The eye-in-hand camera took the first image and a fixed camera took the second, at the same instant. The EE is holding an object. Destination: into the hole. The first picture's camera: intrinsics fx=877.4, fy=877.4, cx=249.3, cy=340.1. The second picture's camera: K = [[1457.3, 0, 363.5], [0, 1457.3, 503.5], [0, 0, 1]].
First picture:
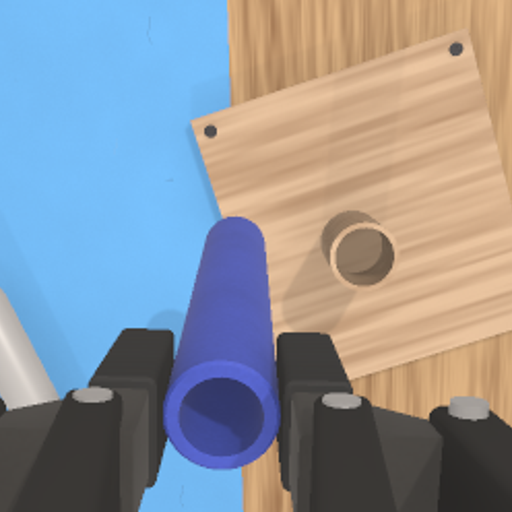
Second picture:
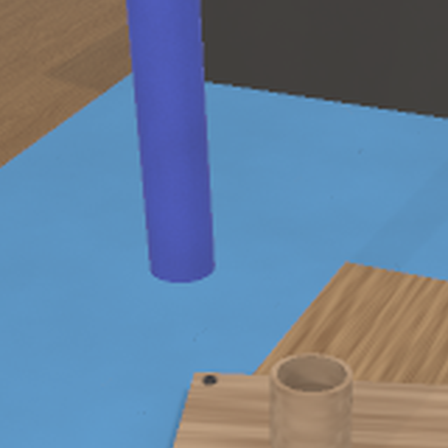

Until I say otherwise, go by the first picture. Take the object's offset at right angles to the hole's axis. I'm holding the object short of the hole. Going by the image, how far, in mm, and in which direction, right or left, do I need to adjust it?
40.0 mm, right
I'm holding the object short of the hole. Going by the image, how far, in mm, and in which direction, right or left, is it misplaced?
40.0 mm, left
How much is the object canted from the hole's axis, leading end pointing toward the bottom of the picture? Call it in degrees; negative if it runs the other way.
-3
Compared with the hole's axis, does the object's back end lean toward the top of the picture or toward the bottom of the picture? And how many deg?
Down, 3 degrees
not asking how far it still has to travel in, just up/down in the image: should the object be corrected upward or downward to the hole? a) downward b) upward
a
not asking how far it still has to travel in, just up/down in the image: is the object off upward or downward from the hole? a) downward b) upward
b
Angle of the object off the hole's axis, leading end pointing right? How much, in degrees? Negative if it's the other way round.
0
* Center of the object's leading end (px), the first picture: (235, 246)
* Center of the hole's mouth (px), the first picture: (364, 257)
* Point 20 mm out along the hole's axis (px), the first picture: (373, 267)
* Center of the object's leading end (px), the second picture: (182, 266)
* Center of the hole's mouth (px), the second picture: (311, 373)
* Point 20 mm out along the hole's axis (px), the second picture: (312, 305)
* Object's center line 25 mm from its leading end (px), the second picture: (176, 179)
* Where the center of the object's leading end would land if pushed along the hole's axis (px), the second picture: (185, 332)
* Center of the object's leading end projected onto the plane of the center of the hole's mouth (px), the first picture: (235, 237)
